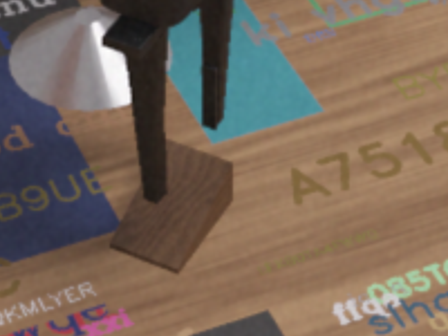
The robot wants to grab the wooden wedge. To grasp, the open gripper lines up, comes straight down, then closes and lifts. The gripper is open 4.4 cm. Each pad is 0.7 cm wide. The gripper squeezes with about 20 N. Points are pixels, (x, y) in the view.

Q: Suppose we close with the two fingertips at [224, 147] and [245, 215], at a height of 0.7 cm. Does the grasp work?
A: No.
